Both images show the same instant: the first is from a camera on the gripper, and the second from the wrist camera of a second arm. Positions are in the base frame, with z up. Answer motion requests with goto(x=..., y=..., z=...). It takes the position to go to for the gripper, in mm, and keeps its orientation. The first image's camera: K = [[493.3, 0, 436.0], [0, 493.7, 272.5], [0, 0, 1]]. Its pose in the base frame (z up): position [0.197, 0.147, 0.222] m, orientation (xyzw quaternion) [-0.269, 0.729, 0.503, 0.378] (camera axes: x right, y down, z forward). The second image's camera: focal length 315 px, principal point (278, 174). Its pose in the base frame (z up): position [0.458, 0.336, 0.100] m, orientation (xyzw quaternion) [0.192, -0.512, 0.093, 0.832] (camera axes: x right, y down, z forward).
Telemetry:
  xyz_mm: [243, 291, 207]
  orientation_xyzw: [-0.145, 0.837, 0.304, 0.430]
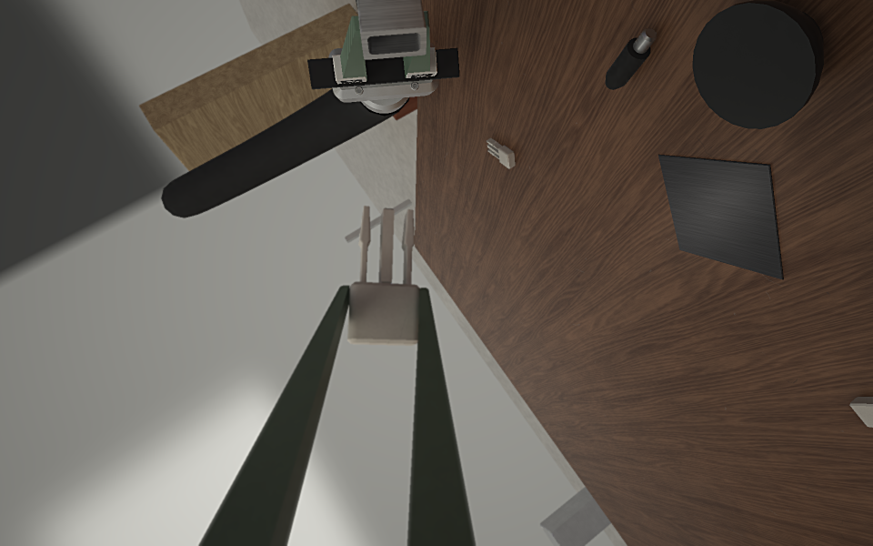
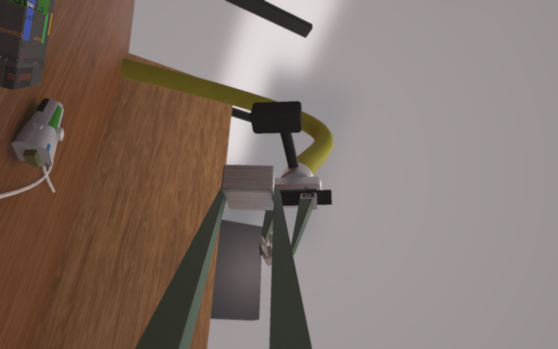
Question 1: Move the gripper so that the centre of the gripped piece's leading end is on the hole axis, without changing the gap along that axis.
goto(x=239, y=285, z=199)
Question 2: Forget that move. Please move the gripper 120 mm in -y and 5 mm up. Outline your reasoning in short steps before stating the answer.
Now at [243, 291, 207]
Move by [0, -120, 5]
x: 243 + 0 = 243
y: 291 - 120 = 171
z: 207 + 5 = 212
Answer: goto(x=243, y=171, z=212)
